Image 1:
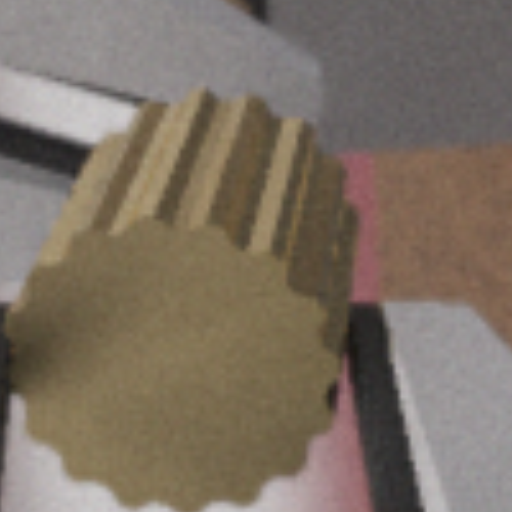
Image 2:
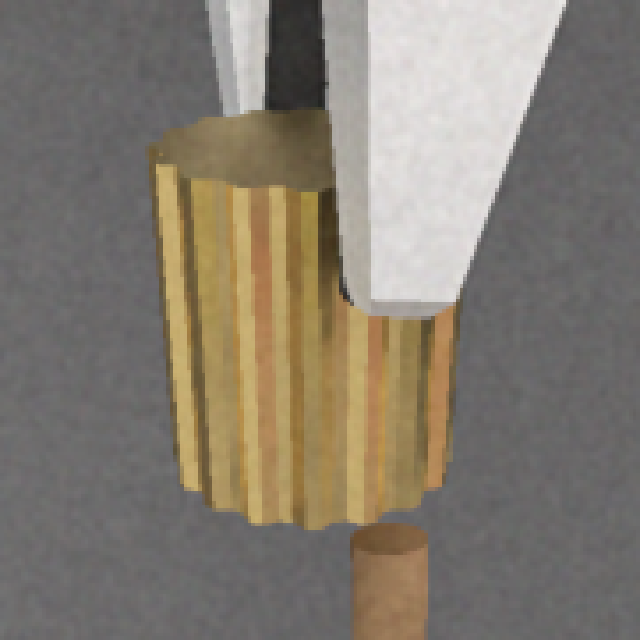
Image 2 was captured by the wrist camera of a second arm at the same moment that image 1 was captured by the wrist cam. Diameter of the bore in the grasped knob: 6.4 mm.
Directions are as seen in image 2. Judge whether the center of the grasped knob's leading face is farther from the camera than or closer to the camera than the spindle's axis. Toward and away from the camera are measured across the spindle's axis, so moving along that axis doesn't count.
Closer
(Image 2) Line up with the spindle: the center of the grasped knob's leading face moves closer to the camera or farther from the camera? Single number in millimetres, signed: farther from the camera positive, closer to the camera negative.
1.6
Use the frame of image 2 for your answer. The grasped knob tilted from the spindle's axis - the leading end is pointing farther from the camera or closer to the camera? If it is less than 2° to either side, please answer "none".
Farther
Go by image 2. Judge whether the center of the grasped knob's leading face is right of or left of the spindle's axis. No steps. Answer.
Left
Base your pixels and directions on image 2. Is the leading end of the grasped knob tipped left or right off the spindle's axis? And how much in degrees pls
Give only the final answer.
Left, 1°
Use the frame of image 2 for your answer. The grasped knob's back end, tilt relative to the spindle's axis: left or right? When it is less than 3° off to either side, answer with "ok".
ok
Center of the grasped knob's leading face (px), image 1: (216, 224)
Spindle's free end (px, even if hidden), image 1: (215, 256)
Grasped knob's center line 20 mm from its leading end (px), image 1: (172, 360)
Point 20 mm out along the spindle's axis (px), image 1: (210, 389)
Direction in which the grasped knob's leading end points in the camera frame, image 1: [0.16, -0.43, 0.89]
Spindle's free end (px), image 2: (389, 538)
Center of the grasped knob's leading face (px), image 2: (312, 458)
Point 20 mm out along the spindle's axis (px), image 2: (389, 273)
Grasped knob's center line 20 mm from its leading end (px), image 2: (310, 173)
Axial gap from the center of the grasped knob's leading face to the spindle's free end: 7.2 mm
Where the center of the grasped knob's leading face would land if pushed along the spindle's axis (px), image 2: (315, 548)
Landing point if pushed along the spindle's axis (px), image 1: (218, 184)
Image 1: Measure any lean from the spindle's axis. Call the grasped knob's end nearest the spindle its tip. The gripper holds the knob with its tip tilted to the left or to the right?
The tip is tilted to the right.
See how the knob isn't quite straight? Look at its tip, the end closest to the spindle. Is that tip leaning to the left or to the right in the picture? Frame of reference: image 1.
Right
